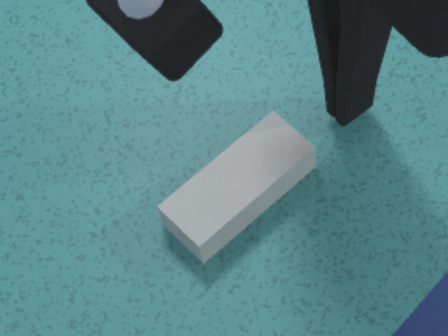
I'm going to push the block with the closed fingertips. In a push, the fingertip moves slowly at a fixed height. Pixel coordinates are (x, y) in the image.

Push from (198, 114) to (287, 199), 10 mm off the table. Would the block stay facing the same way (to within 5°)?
No
